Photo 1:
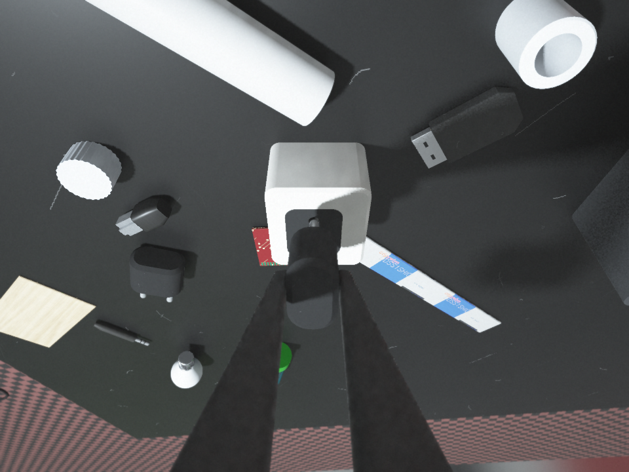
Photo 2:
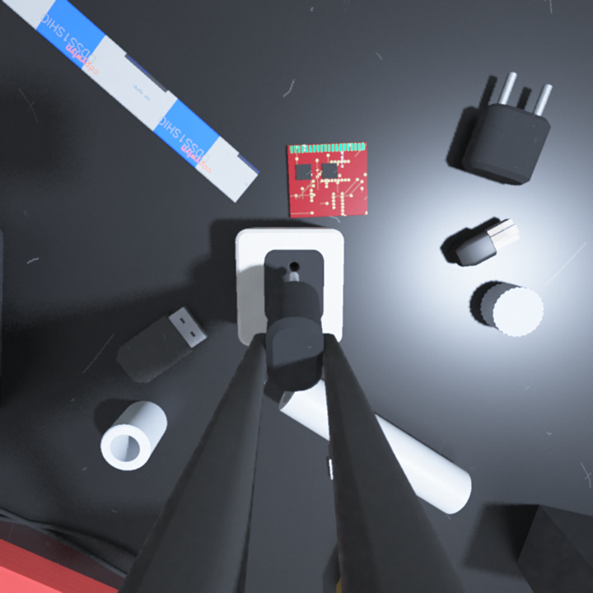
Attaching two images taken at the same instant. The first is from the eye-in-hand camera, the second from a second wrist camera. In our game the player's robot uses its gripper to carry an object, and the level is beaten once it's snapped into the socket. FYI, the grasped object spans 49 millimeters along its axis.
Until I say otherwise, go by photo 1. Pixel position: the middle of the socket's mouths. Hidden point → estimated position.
(313, 234)
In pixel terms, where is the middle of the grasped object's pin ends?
(314, 240)
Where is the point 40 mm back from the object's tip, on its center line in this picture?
(312, 285)
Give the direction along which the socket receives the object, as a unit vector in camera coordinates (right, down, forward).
[0.00, -0.74, 0.68]
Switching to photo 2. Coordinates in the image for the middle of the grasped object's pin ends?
(293, 293)
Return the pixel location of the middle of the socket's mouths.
(294, 286)
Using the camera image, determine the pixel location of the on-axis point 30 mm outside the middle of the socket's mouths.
(293, 298)
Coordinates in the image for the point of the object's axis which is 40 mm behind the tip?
(294, 345)
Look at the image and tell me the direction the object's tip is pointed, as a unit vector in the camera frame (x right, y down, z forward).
[-0.01, -0.50, 0.86]
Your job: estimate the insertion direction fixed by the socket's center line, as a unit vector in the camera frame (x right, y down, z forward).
[0.00, -0.18, 0.98]
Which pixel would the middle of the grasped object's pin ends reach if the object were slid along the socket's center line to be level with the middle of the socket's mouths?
(293, 291)
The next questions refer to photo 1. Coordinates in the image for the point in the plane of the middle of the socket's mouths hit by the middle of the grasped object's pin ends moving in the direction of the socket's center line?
(314, 230)
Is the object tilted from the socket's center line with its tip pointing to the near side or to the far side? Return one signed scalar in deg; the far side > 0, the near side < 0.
20
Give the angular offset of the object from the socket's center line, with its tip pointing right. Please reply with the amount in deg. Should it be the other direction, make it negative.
1
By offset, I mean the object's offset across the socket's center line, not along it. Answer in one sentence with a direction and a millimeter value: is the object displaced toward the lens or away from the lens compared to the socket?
It is displaced 2 mm toward the lens.
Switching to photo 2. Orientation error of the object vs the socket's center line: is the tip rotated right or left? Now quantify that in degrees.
left, 1°
